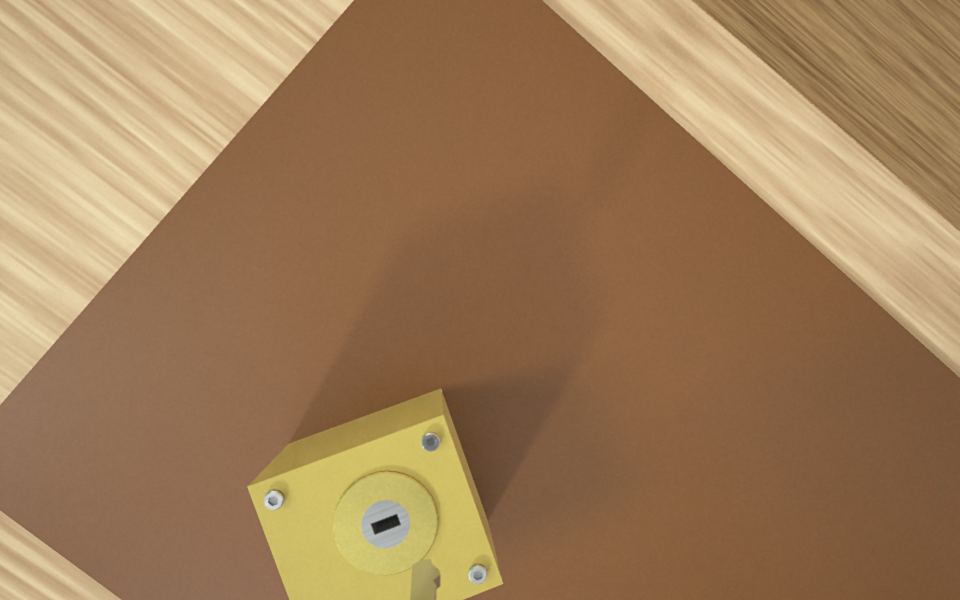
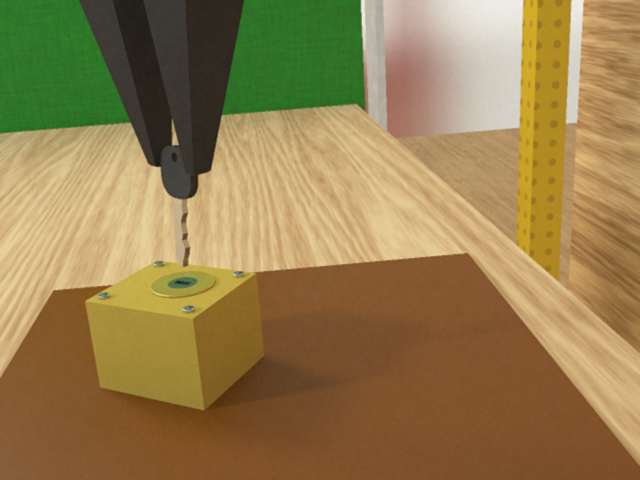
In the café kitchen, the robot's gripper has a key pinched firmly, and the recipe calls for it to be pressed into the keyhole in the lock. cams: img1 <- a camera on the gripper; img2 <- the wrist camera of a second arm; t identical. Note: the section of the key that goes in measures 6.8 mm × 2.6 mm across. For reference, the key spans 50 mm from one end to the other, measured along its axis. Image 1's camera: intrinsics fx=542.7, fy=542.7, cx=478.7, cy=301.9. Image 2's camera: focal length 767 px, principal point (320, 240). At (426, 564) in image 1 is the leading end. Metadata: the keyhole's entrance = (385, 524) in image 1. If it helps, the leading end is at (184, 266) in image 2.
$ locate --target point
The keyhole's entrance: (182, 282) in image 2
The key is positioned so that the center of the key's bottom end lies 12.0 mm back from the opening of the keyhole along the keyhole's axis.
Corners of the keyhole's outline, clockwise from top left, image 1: (370, 523), (397, 513), (401, 524), (374, 534)
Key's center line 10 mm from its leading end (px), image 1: (426, 583)
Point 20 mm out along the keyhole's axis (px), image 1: (378, 561)
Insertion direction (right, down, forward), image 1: [-0.09, -0.01, 1.00]
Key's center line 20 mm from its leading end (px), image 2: (181, 219)
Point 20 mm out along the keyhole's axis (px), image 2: (177, 239)
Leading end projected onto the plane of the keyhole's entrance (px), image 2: (187, 292)
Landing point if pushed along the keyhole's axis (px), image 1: (426, 542)

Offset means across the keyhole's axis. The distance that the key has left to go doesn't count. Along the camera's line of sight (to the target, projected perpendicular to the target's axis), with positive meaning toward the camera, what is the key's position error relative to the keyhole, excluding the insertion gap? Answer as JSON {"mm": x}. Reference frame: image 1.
{"mm": -4.1}

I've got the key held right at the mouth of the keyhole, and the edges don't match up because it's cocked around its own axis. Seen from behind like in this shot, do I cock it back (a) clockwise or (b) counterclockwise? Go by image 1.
b

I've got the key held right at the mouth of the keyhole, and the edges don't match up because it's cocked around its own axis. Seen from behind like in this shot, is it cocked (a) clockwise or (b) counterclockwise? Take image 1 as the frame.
a

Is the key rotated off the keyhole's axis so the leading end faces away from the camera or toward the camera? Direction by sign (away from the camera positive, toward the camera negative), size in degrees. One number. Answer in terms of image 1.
4
